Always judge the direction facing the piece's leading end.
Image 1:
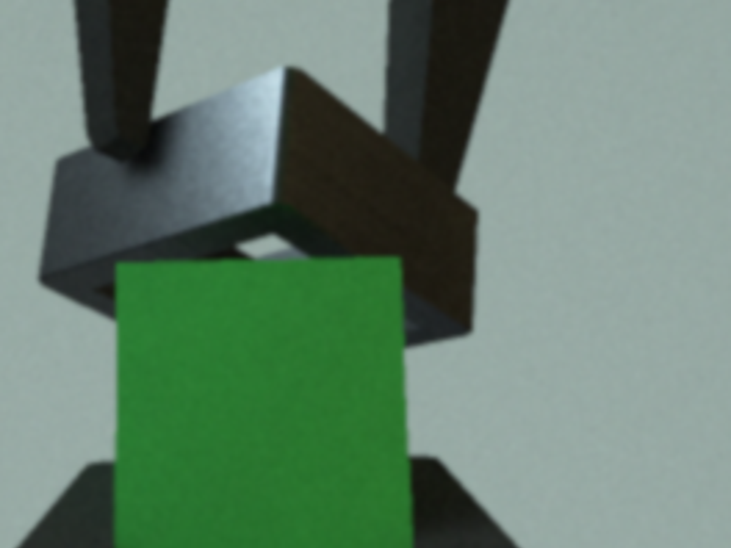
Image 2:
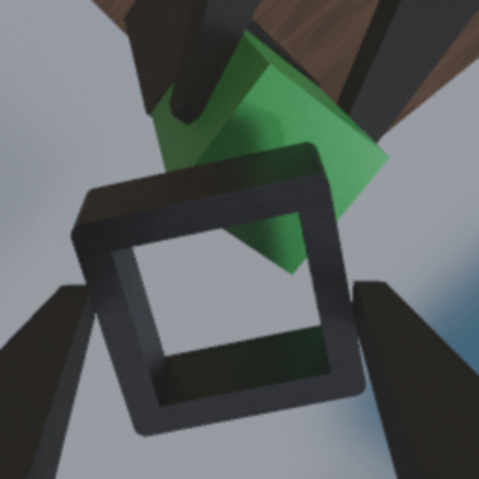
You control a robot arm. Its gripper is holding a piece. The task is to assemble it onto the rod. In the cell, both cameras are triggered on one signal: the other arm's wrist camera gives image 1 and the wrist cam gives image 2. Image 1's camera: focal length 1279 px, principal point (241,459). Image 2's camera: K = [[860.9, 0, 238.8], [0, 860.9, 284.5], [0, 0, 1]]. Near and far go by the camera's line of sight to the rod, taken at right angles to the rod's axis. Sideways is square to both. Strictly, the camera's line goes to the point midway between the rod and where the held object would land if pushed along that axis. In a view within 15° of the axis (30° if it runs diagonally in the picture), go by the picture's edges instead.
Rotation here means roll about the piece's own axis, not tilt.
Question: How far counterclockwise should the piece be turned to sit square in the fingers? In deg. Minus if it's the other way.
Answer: 12
